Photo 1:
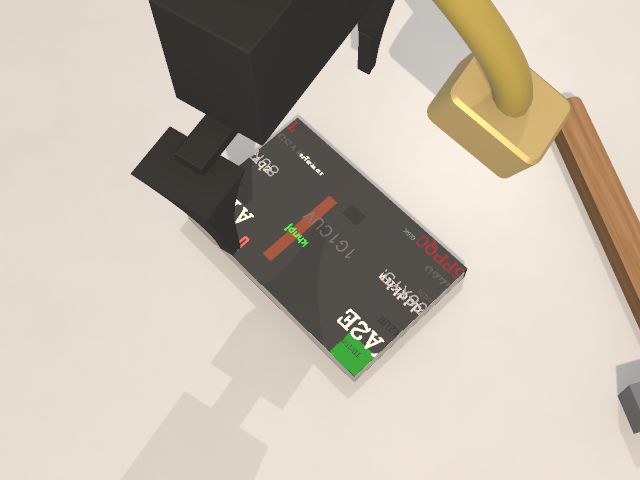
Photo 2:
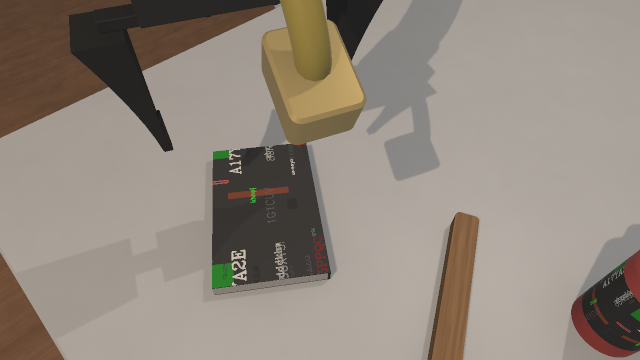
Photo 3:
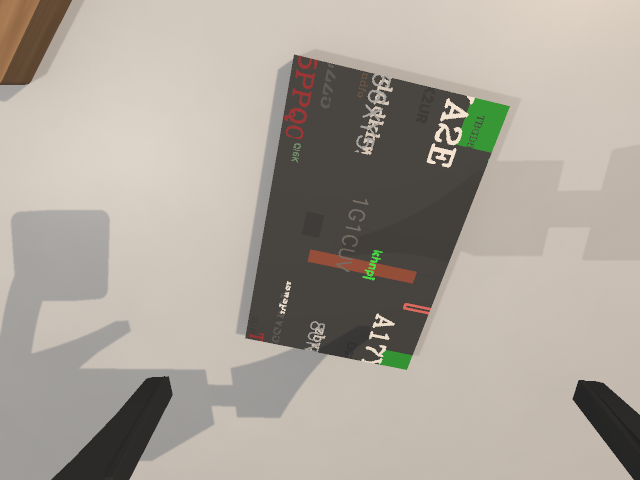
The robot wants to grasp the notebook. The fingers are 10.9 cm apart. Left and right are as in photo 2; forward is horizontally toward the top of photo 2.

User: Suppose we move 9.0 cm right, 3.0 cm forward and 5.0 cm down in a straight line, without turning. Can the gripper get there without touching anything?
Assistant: Yes
